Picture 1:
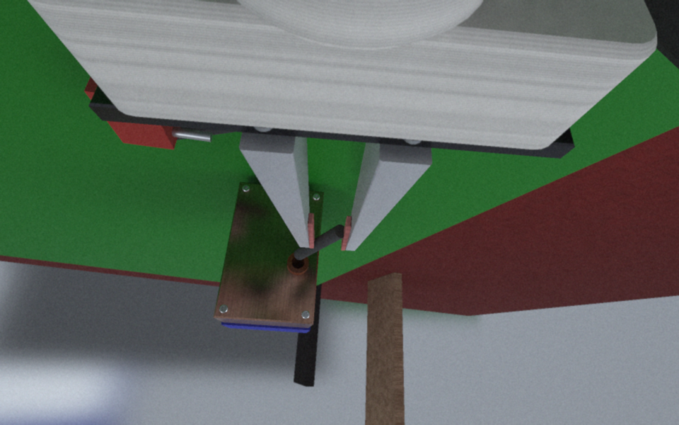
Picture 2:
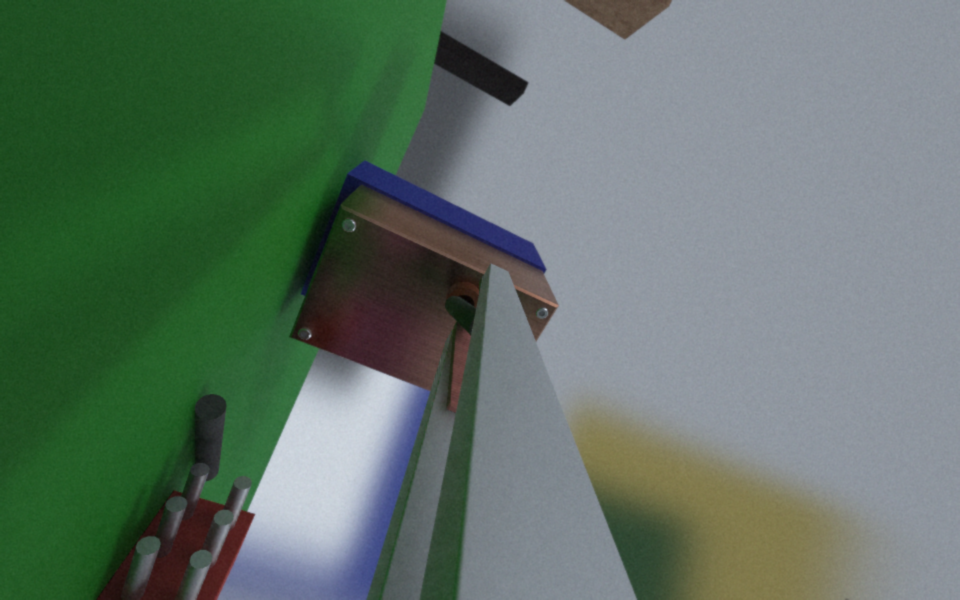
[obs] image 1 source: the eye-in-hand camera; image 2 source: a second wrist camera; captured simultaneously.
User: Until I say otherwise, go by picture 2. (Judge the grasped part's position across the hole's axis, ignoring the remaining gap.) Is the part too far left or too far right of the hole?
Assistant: left

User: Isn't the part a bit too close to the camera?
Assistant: Yes

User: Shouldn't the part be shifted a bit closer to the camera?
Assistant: No

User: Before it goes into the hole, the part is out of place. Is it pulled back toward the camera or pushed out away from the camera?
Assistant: Pulled back

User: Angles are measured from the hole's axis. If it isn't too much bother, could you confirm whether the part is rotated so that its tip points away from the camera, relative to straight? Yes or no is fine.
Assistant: Yes

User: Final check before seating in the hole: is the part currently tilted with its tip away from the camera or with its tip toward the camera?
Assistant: It is tilted with its tip 18.1° away from the camera.

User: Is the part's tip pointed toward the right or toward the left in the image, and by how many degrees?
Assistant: Toward the left, 8.5°

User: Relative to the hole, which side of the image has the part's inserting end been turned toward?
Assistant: Left

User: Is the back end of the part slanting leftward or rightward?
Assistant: It slants rightward.
